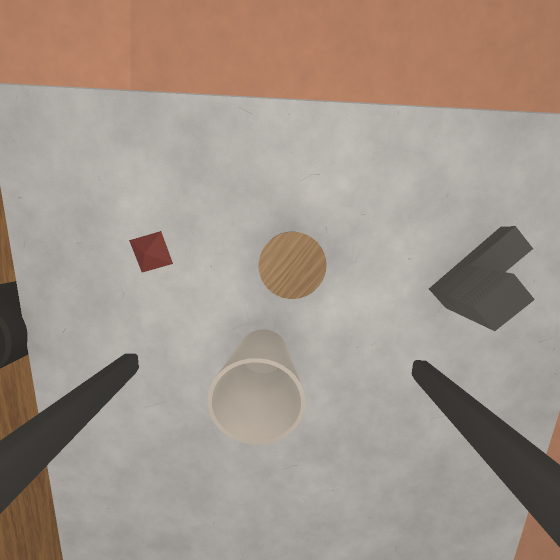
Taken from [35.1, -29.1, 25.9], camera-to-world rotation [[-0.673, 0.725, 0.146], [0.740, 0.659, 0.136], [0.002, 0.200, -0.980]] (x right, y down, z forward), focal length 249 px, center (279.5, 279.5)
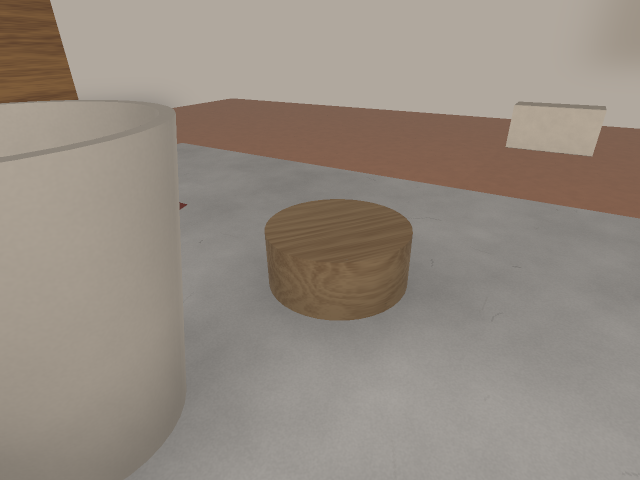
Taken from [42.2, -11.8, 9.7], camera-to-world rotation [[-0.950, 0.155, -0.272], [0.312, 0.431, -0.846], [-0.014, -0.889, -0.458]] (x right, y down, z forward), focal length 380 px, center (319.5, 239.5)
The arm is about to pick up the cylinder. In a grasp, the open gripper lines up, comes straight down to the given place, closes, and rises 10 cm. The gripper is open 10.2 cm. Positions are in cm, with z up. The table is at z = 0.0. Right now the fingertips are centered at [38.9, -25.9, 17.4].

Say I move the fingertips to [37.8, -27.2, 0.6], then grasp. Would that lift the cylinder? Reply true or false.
true

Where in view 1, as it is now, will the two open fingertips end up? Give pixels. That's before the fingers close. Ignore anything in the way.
[225, 260] and [325, 263]

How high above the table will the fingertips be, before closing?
0.6 cm
